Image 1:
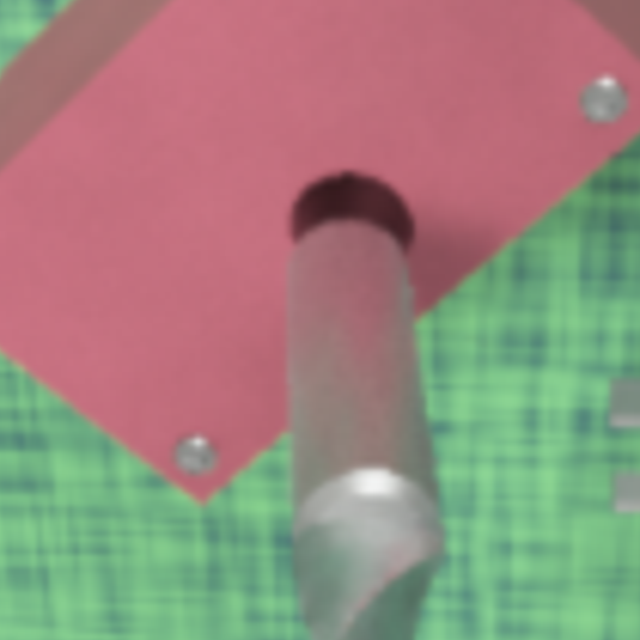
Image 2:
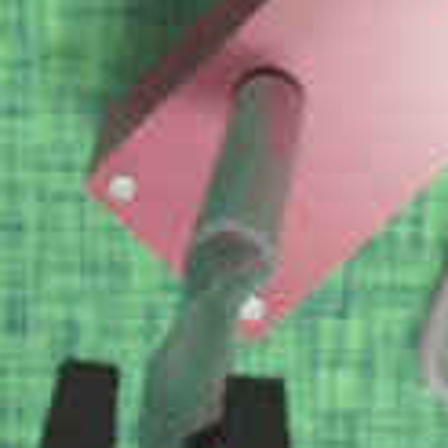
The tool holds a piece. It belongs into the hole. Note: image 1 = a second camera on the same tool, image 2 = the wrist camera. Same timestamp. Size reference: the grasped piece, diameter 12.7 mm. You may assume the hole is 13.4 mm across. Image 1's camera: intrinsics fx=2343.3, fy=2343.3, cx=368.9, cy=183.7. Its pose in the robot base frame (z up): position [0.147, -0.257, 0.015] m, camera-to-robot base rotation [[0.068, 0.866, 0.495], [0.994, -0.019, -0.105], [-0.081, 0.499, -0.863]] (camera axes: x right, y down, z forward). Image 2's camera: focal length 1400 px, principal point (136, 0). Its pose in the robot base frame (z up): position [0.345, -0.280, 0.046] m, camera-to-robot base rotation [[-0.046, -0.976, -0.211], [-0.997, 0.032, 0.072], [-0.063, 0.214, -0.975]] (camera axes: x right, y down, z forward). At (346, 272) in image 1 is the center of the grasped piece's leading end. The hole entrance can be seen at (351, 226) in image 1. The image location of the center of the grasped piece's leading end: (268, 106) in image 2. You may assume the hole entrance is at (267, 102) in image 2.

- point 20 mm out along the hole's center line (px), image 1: (333, 330)
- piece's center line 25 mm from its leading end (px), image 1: (355, 383)
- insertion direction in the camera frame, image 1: [0.08, -0.50, 0.86]
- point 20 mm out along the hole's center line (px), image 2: (271, 136)
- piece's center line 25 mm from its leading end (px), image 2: (252, 170)
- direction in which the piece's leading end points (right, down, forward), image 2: [0.19, -0.33, 0.92]
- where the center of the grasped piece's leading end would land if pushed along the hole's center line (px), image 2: (267, 94)
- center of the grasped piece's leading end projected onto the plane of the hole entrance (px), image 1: (352, 237)

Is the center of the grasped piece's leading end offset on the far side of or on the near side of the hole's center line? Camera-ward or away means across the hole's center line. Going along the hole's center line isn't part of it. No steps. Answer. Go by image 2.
near side

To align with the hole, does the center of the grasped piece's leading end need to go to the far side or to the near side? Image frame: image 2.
far side

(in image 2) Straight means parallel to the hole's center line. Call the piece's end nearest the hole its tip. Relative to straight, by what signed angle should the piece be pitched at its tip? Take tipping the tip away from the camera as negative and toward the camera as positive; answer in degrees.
-6.5°

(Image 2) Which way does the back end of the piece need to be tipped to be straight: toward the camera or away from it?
The back end needs to be tipped toward the camera.

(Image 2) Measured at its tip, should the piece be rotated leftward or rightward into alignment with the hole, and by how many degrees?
Leftward, 8.1°
